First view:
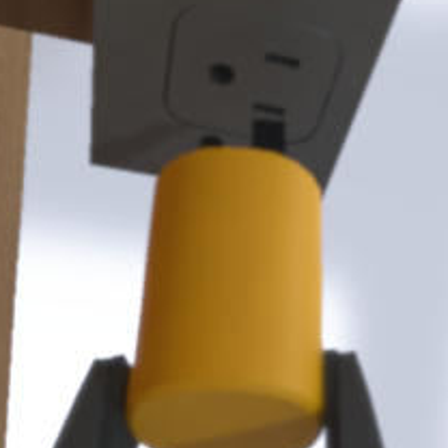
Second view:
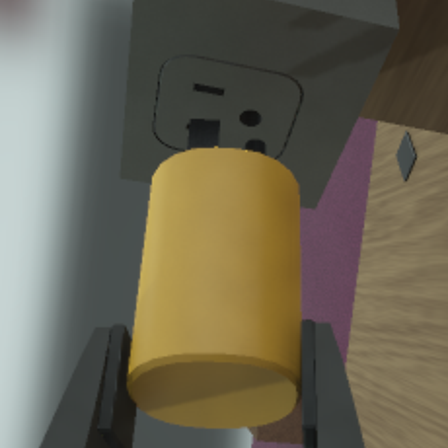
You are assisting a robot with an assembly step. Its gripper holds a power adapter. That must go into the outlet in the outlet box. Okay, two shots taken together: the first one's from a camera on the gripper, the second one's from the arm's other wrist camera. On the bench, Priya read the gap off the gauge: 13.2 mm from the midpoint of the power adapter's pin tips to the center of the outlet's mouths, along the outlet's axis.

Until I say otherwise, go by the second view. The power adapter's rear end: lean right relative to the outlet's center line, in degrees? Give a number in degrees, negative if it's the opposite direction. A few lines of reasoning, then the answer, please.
Leading end at (229, 143)
50 mm back along its center line: (218, 341)
If it were straight, that would be at (220, 344)
The difference has a component of 1.8 px left
At about 5.4 px/mm, that's 1.8 / 5.4 = 0.3 mm
Its rear end leans asin(0.3 / 50) = 0° that way
So: 0

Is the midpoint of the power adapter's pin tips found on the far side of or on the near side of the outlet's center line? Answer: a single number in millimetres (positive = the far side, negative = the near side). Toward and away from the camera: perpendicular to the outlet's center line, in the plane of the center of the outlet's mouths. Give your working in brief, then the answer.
The second view: leading end at (229, 143), outlet at (226, 113)
The first view: leading end at (241, 143), outlet at (250, 80)
Let g be the gap along the axis, d the offset away from the second view's camera, and s the offset to the right in the second view
s ≈ 1.0 mm
In the second view it looks 6.2 mm out along the axis: 0.7 g + 0.71 d = 6.2
In the first view it looks 11.9 mm out along the axis: 0.65 g - 0.76 d = 11.9
Solving: g = 13.2 mm, d = -4.3 mm
So: -4.3

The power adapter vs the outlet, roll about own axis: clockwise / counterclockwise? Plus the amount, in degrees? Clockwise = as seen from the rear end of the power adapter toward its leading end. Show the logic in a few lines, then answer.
Across its leading end, its midline runs from (191, 141) to (266, 145)
Matched to the outlet, that would run from (192, 136) to (265, 149)
So it's rolled about 10° counterclockwise
So: 10° counterclockwise

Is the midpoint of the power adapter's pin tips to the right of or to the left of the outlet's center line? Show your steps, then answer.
Leading end at (229, 143), outlet at (226, 113)
Gap along the axis ≈ 13.2 mm
Pushed straight in, it lands at (231, 100)
Its miss has a component of 4.1 px right
Scale that way ≈ 4.31 px/mm
Offset = 4.1 / 4.31 = 1.0 mm
So: right

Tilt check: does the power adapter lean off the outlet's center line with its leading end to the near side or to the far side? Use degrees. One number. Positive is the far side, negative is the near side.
1
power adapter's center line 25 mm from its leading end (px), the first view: (236, 246)
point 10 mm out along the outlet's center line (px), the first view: (248, 115)
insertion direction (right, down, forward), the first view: [-0.01, -0.85, 0.52]
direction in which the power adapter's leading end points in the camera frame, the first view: [-0.01, -0.86, 0.51]
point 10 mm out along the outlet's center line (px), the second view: (224, 145)
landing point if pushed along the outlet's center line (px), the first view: (244, 97)

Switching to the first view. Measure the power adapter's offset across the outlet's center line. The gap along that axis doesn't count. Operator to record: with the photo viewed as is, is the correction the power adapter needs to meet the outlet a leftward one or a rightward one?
Rightward
